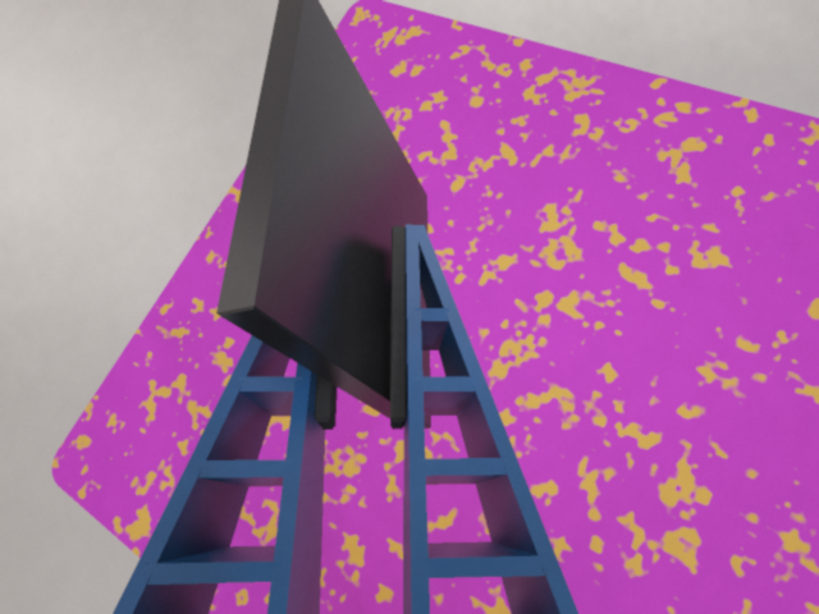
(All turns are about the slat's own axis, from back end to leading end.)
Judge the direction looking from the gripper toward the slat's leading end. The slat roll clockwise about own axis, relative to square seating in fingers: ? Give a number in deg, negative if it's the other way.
-24
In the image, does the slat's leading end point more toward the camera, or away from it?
Away
